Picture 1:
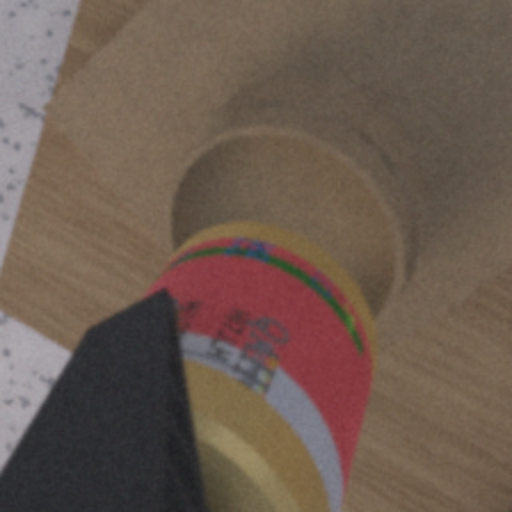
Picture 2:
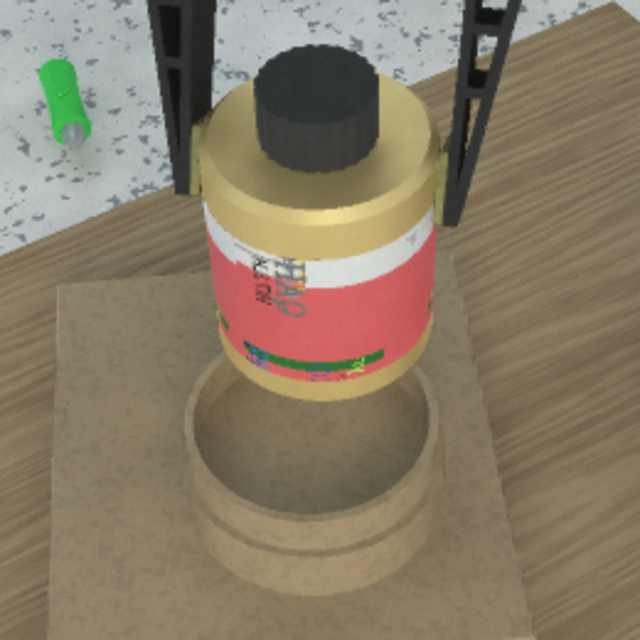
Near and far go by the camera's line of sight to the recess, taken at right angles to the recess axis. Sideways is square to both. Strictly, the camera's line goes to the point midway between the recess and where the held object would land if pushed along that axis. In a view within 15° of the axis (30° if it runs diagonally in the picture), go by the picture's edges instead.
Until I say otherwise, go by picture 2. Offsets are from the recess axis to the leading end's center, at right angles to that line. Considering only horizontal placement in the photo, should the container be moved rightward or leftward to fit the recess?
It should be moved leftward.
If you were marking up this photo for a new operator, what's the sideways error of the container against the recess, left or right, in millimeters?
Right, 4.2 mm
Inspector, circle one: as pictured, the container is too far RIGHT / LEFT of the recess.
Right
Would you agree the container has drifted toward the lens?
No
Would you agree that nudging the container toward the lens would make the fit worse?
No
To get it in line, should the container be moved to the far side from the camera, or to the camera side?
To the camera side, 3.7 mm.
